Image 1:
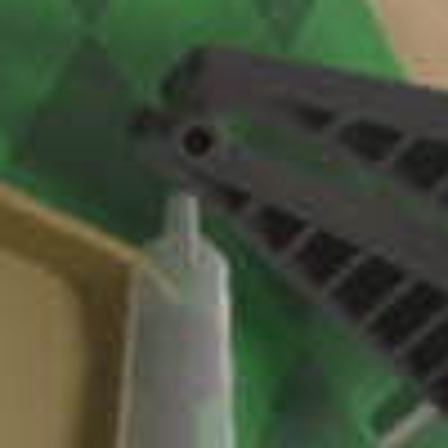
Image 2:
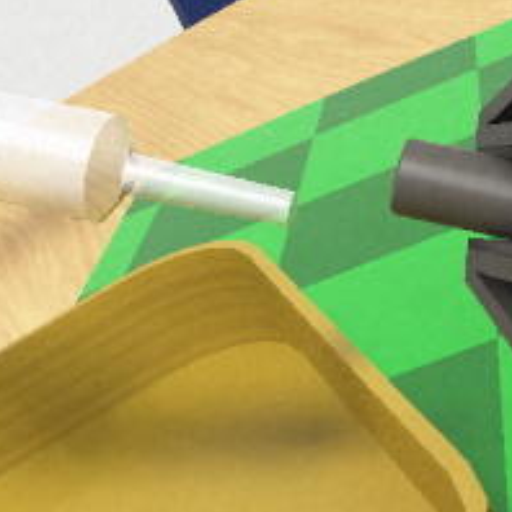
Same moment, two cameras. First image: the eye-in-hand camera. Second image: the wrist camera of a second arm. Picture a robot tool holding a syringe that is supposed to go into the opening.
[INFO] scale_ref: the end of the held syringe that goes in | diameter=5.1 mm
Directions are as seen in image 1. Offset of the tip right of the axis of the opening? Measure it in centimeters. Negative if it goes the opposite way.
-0.32

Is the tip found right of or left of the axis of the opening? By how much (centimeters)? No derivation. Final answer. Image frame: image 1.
Left, 0.32 cm

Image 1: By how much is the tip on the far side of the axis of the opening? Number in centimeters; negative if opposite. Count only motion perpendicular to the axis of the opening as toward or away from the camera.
0.59

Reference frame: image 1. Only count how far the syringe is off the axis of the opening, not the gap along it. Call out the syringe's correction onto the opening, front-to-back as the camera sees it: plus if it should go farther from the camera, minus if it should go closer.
-5.9 mm

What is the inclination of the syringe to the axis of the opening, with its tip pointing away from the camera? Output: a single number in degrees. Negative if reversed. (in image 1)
1

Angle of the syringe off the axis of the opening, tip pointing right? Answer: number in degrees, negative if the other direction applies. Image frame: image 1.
1

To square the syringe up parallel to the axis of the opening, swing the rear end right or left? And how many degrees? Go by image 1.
Right, 1 degree
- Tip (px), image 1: (181, 204)
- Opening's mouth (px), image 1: (198, 141)
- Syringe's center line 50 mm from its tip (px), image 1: (176, 371)
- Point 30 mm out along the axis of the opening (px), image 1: (203, 222)
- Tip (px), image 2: (292, 209)
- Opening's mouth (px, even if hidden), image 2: (399, 175)
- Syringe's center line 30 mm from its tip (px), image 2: (63, 160)
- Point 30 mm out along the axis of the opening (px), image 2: (160, 124)
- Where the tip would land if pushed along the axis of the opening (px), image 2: (386, 230)
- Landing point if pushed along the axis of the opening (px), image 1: (180, 174)
